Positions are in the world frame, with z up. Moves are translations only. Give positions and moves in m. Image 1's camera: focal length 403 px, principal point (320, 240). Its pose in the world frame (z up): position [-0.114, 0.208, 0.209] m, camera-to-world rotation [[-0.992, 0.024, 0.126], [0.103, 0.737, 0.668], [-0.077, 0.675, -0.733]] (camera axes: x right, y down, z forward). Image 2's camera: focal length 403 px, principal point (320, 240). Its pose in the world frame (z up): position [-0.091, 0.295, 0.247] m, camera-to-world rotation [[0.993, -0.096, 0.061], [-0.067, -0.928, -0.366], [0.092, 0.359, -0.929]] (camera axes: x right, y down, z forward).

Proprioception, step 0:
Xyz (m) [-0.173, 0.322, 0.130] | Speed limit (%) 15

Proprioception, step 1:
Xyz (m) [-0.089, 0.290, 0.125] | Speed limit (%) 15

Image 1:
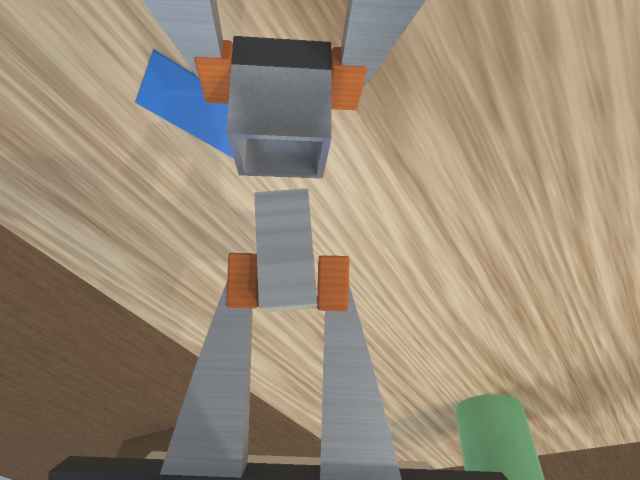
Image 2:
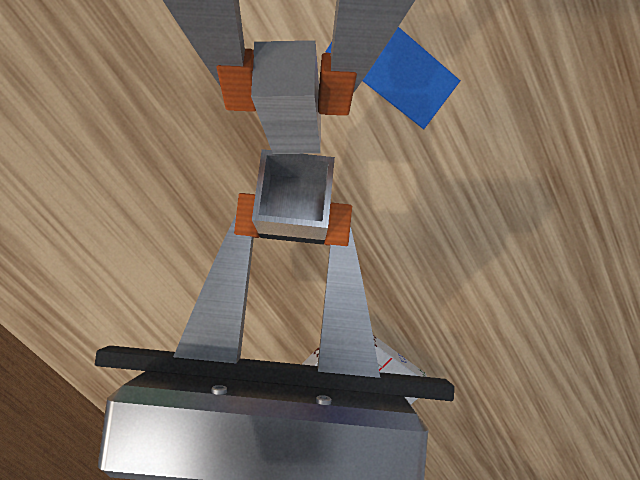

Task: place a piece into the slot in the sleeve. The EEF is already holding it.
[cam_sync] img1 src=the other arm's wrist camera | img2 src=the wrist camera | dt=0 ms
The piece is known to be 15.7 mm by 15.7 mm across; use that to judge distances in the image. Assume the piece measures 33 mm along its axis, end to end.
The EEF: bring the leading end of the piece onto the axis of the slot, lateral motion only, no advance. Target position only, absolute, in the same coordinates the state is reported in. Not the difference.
[-0.092, 0.275, 0.135]
